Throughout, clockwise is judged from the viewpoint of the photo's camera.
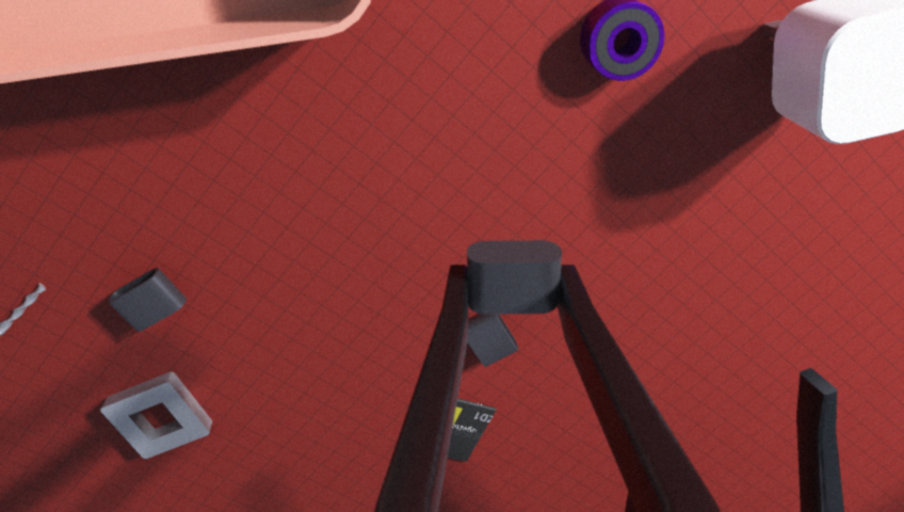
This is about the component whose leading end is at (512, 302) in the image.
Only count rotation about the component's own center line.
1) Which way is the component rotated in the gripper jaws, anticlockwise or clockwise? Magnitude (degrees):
1° clockwise
